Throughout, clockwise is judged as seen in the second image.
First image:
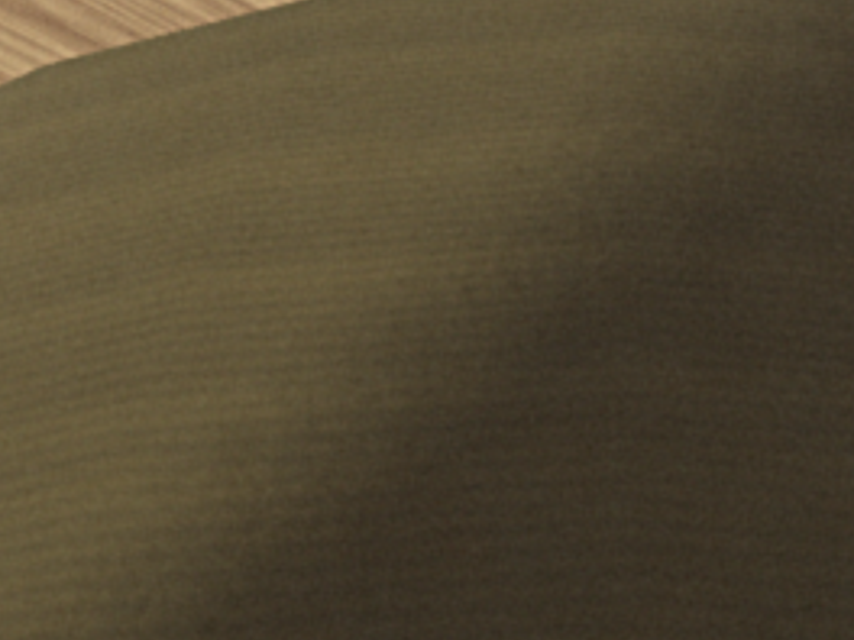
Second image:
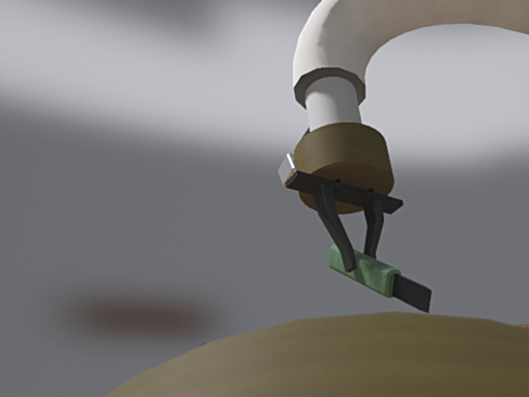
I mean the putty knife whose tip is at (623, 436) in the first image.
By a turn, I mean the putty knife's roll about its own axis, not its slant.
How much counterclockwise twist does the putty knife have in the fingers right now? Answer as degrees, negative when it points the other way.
12
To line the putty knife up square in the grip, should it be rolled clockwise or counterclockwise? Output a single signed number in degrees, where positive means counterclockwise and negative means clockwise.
-12
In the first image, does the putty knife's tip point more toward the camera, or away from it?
away
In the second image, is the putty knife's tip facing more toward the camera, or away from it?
toward
